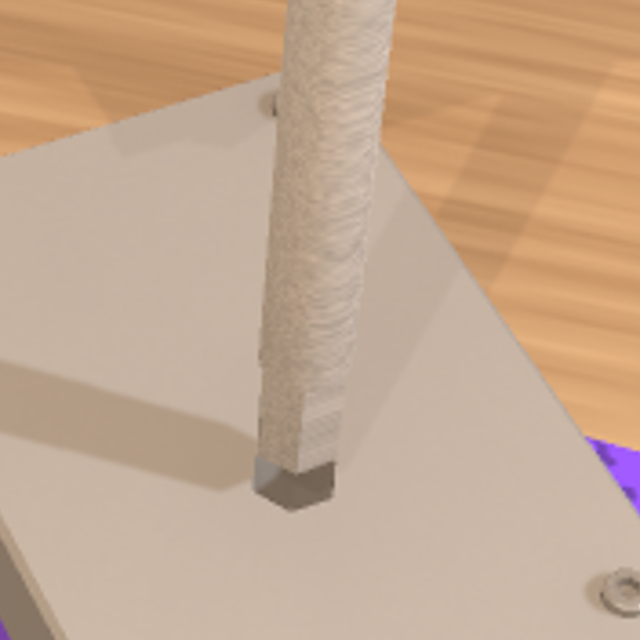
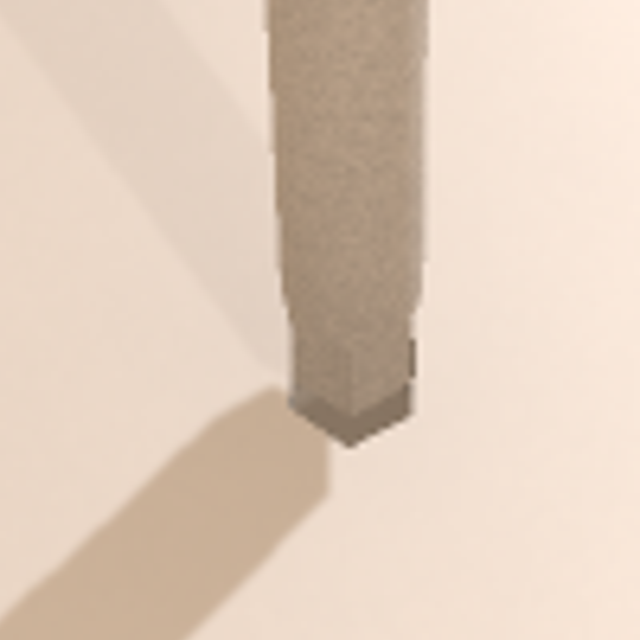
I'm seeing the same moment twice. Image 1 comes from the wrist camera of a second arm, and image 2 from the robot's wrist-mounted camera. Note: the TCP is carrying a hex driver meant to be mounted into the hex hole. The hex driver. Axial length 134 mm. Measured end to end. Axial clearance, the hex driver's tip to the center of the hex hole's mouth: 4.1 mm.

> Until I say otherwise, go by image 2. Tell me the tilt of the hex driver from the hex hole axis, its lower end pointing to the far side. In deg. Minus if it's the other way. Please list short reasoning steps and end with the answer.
If it were straight, the hex driver would be seen about 18° from end-on
It's seen about 19° from end-on
Its top leans 19 - 18 = 1° to the far side, so its lower end points to the near side
=> -1
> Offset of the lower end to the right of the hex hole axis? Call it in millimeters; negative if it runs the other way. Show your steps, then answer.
Lower end at (353, 347), hex hole at (352, 374)
Gap along the axis ≈ 4.1 mm
Pushed straight in, it lands at (352, 374)
Its miss has a component of 0.3 px left
Scale that way ≈ 19.0 px/mm
Offset = 0.3 / 19.0 = 0.0 mm
=> 0.0
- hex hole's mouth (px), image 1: (294, 476)
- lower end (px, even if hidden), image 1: (297, 443)
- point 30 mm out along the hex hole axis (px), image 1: (320, 211)
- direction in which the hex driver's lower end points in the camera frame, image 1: [-0.02, 0.59, 0.81]
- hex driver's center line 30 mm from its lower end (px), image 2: (349, 120)
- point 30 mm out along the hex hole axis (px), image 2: (358, 161)
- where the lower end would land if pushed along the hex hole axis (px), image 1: (293, 476)
